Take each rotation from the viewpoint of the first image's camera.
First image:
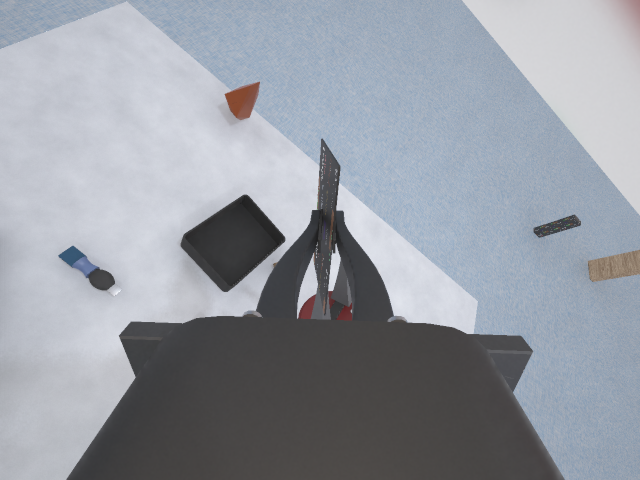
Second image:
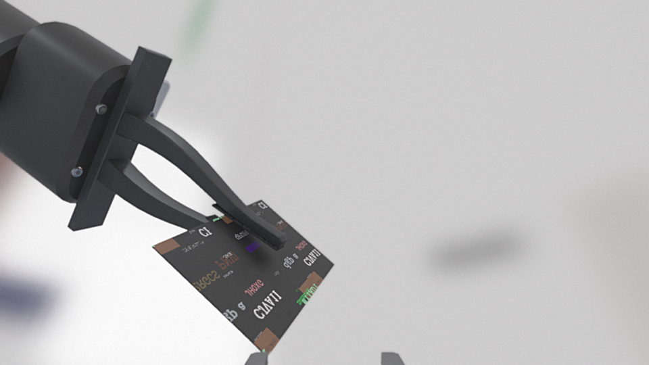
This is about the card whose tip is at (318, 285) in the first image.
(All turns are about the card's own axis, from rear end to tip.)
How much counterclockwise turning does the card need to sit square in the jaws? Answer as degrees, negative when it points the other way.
-10
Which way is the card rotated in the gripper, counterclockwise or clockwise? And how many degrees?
10 degrees counterclockwise
